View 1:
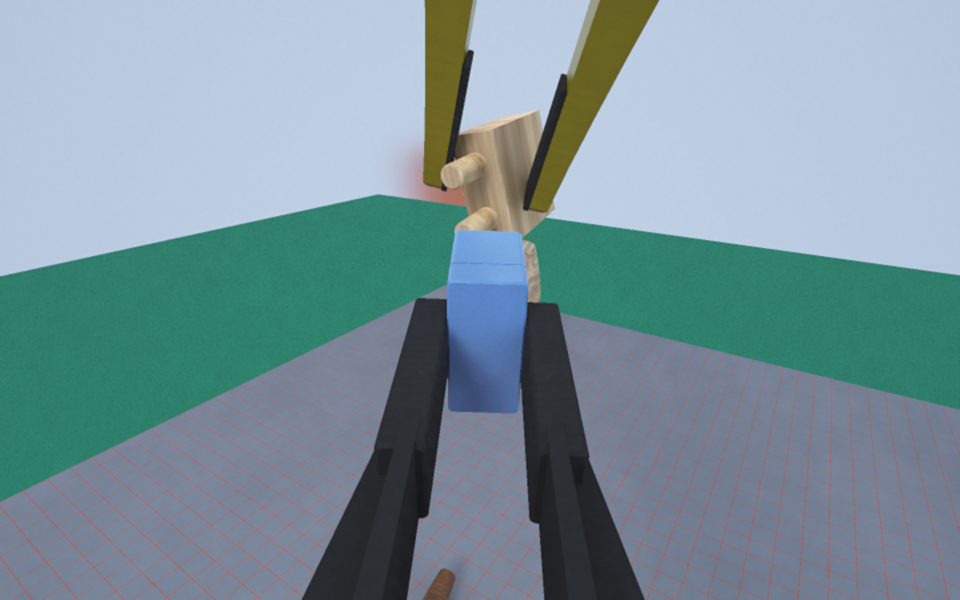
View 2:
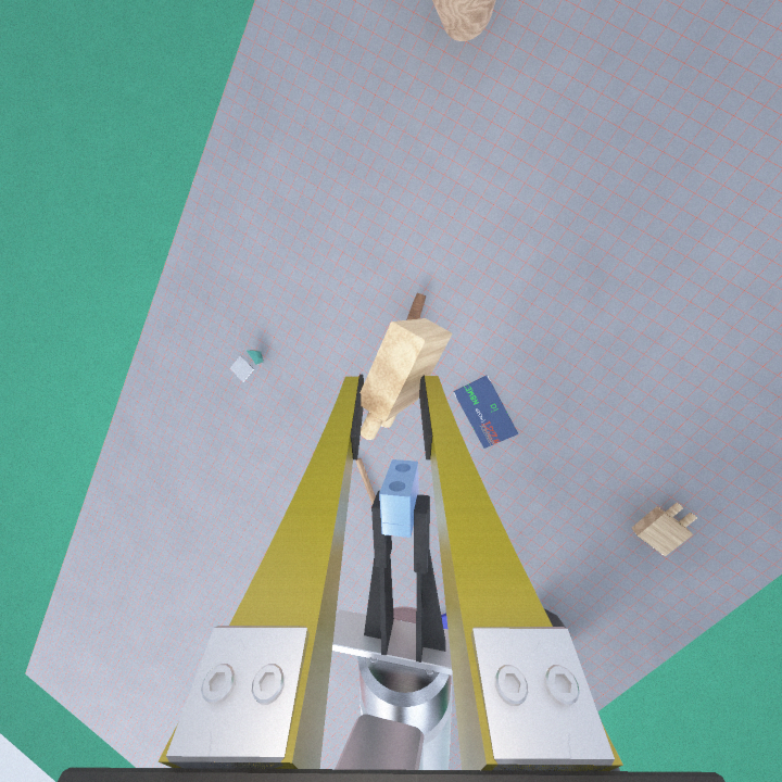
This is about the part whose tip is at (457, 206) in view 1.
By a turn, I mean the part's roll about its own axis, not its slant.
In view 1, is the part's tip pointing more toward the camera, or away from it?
toward
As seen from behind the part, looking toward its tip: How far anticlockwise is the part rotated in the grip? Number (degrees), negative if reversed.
-28
